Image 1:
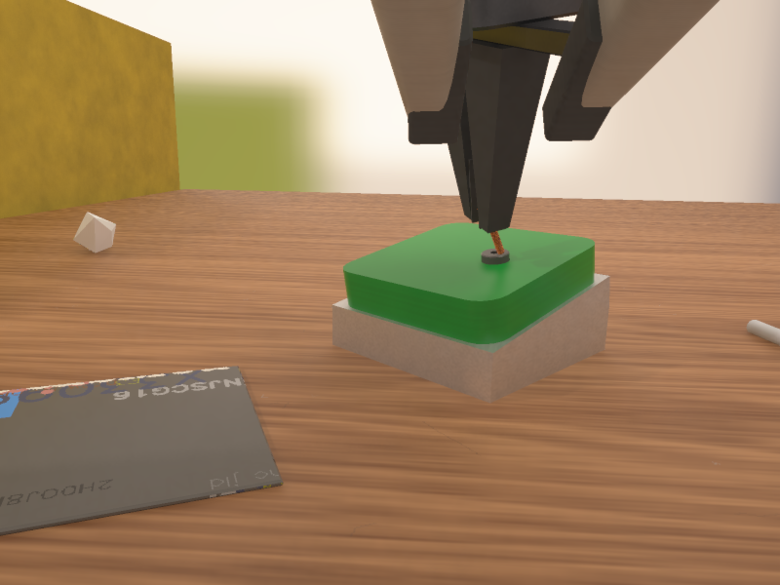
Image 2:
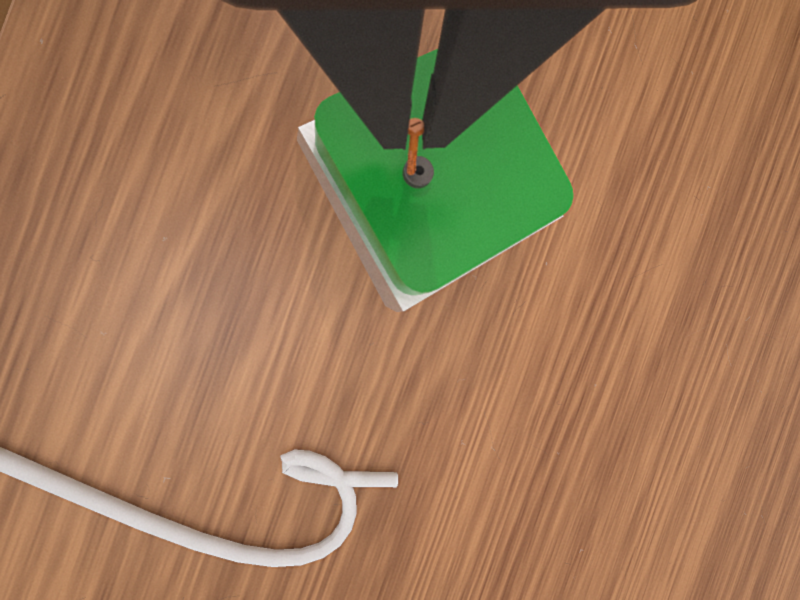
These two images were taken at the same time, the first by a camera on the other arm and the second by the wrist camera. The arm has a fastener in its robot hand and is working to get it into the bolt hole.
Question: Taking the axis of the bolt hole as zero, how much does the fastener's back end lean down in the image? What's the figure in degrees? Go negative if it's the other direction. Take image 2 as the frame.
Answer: -19

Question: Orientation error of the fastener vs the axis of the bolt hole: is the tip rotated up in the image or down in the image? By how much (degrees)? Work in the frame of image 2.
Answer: down, 19°

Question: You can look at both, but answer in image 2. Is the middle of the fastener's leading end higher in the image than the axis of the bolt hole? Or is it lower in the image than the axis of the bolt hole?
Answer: lower

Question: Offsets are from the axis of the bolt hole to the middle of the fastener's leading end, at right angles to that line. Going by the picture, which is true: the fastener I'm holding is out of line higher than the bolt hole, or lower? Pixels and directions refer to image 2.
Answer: lower

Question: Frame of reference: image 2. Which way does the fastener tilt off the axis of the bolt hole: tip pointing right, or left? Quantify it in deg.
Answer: right, 9°

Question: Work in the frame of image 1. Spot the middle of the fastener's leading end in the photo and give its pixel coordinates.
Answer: (501, 252)

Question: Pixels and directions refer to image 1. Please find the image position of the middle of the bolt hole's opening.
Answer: (495, 252)

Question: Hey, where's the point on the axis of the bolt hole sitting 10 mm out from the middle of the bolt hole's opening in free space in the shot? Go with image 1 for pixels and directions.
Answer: (493, 227)

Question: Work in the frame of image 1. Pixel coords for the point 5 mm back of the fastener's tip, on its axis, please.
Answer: (497, 242)

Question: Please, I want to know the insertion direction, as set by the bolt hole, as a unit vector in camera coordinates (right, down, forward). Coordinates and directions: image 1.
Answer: [0.11, 0.93, 0.36]

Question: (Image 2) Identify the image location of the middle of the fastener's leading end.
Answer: (410, 171)

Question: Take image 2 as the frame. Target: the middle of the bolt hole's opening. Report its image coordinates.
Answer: (419, 170)

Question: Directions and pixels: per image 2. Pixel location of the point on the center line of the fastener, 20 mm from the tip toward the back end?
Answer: (415, 128)

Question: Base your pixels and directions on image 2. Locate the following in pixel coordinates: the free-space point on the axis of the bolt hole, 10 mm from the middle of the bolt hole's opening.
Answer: (426, 159)

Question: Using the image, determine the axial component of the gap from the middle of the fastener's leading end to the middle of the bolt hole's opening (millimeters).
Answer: 0.6 mm

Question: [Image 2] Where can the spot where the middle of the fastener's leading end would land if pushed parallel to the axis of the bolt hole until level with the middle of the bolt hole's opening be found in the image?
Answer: (410, 172)

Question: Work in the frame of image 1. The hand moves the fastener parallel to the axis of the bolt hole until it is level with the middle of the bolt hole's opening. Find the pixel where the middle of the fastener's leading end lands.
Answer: (501, 253)

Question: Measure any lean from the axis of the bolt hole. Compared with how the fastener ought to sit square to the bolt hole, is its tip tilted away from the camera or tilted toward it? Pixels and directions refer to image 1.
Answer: Away from the camera

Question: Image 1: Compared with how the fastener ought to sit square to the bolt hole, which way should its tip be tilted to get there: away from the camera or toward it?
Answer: Toward it
